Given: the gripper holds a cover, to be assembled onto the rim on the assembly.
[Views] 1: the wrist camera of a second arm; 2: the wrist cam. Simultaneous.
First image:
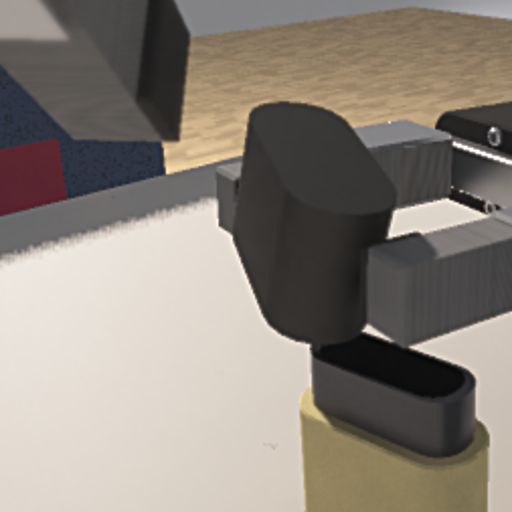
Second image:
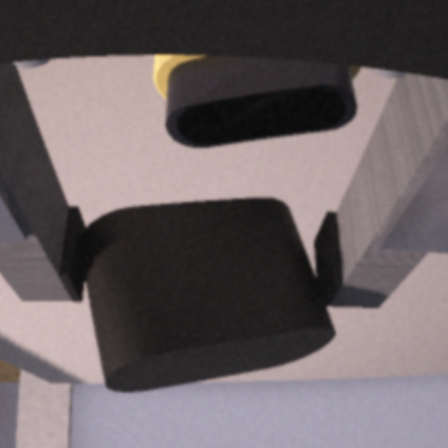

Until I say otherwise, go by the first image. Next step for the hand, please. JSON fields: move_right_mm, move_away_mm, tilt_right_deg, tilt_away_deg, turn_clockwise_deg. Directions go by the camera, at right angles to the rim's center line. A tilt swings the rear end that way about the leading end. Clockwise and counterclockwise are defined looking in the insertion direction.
{"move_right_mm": 21.0, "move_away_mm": -5.5, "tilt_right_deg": -12, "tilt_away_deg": 10, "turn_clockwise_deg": -31}

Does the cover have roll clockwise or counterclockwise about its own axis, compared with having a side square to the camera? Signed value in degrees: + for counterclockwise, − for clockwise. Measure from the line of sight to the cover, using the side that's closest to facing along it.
22

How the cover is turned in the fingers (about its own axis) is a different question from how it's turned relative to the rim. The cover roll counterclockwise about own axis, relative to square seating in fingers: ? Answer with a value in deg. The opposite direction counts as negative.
-12

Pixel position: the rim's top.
[390, 363]

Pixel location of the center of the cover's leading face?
[296, 274]

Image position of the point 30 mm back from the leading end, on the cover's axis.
[317, 161]

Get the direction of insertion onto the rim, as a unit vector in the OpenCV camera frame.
[0.01, 0.94, 0.33]

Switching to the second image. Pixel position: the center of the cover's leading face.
[188, 230]

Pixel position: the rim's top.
[260, 117]

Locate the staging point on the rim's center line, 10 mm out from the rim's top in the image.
[262, 153]

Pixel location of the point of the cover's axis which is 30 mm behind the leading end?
[222, 351]

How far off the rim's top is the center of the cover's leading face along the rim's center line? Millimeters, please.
22 mm

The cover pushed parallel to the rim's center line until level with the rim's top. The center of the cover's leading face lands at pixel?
[189, 153]

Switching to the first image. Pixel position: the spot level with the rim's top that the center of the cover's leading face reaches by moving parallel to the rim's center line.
[301, 356]

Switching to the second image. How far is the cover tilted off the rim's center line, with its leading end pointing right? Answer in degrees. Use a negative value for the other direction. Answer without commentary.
-15

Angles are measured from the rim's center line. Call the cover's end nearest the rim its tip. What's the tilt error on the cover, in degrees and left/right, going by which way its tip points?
15° left
